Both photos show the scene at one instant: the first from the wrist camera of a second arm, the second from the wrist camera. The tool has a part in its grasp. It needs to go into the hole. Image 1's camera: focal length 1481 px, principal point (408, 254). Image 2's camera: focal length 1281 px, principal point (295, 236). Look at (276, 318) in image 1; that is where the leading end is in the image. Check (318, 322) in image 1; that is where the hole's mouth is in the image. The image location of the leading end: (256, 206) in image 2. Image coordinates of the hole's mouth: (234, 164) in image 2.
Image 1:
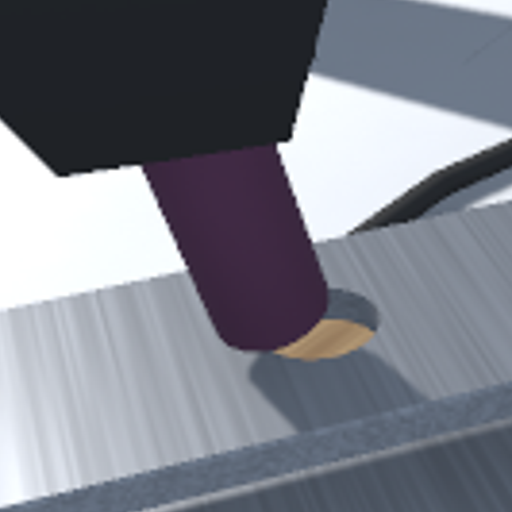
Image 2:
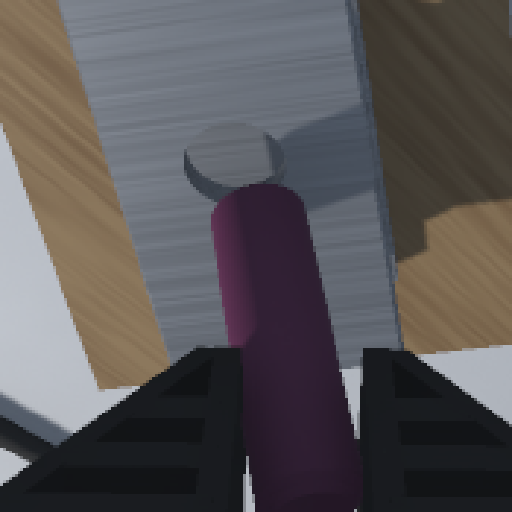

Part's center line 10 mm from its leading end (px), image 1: (244, 242)
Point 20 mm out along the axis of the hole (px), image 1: (299, 136)
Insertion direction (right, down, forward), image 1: [0.05, 0.85, 0.53]
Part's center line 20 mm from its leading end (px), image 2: (282, 346)
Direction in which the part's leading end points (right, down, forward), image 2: [-0.16, -0.75, 0.64]
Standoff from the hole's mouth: 2.7 mm
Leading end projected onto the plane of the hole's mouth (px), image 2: (256, 192)
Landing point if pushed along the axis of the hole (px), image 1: (279, 342)

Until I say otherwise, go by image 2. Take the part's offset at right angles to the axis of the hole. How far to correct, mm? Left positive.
2.8 mm

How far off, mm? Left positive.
-2.8 mm

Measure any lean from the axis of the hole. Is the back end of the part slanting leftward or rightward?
It slants rightward.

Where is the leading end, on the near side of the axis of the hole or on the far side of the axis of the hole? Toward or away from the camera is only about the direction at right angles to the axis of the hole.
Far side

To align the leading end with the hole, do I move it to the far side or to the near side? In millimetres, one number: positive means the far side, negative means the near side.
-3.8

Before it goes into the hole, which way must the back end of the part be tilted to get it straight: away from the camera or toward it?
The back end must be tilted 11° toward the camera.
